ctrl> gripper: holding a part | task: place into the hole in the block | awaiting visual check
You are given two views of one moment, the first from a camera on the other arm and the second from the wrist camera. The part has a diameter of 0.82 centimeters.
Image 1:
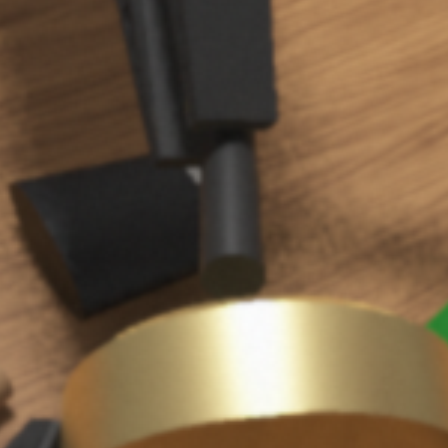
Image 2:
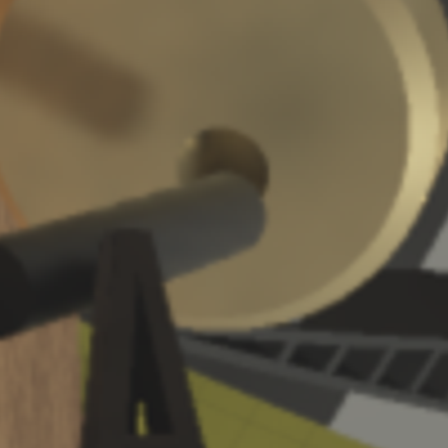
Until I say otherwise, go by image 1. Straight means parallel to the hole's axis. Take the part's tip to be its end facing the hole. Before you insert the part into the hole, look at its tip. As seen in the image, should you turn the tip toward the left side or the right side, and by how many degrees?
The right side, 2 degrees
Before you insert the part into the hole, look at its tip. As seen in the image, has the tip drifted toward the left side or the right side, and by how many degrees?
The left side, 2 degrees
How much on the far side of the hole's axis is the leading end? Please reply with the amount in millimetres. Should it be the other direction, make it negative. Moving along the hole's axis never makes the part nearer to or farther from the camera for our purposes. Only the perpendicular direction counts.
-3
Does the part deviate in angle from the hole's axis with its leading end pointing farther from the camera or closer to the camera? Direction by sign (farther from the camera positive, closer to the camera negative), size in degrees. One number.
-16
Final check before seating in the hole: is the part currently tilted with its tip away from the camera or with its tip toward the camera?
It is tilted with its tip 16° toward the camera.
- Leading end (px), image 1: (233, 278)
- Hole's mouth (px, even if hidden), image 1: (230, 371)
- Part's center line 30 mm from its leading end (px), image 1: (229, 144)
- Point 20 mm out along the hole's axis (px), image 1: (220, 241)
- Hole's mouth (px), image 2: (222, 171)
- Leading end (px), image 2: (227, 214)
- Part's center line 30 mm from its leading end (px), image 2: (49, 272)
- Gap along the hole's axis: 12 mm
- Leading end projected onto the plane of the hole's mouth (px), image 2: (257, 176)
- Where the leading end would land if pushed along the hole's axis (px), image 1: (240, 357)
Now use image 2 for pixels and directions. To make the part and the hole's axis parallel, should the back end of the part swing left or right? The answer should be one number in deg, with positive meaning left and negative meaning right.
-13
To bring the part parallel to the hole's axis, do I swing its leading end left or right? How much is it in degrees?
Left, 13 degrees
